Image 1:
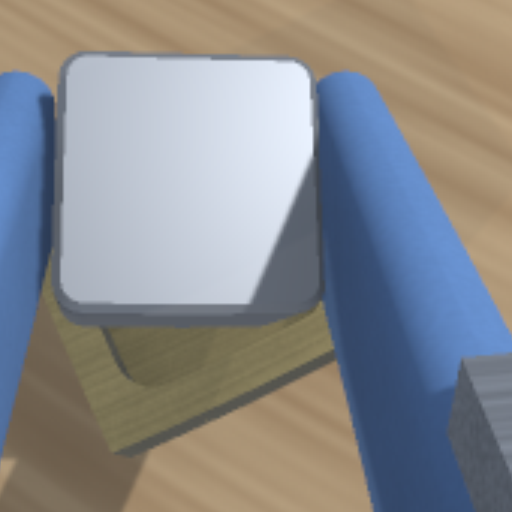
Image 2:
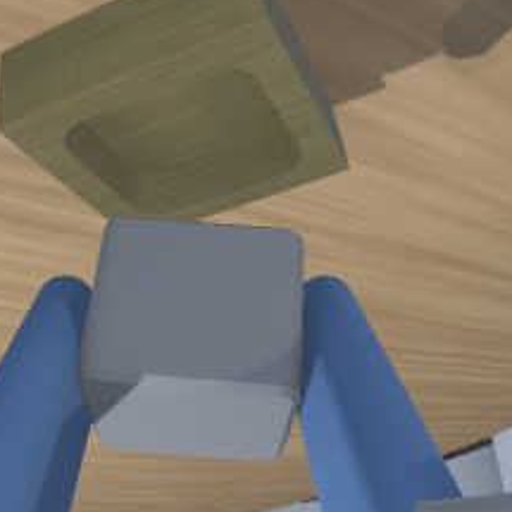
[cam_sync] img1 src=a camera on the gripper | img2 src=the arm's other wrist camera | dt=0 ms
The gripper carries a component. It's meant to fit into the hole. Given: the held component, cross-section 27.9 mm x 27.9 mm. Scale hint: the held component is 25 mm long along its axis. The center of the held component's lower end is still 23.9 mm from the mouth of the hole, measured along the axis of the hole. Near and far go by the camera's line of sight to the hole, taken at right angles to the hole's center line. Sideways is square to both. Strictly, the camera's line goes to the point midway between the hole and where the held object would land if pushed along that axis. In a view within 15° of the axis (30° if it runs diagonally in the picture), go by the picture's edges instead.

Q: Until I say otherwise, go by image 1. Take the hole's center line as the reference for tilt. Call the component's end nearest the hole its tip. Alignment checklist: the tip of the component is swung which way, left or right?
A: left
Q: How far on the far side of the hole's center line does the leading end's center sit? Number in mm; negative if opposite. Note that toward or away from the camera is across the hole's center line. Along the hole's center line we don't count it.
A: -1.6
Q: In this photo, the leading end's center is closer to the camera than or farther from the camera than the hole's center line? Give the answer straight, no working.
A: closer
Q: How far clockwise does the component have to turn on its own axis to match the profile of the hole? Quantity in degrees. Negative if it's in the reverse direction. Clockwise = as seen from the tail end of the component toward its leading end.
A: -25
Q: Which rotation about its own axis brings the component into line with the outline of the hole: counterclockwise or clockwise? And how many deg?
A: counterclockwise, 25°
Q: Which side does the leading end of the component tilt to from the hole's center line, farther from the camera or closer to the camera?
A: farther
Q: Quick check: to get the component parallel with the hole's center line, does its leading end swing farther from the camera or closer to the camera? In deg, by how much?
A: closer, 11°
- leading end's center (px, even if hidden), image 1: x=170, y=219
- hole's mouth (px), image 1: x=188, y=254
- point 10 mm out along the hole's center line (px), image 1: x=180, y=236
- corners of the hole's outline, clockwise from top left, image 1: x=47, y=206, x=239, y=116, x=339, y=299, x=132, y=399
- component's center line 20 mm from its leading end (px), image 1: x=186, y=187
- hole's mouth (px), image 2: x=188, y=150
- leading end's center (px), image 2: x=203, y=272
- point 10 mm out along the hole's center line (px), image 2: x=195, y=200
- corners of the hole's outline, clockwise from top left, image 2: x=49, y=134, x=242, y=56, x=310, y=164, x=147, y=220
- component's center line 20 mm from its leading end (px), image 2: x=190, y=394
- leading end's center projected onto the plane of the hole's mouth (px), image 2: x=185, y=144
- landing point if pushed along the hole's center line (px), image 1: x=191, y=263
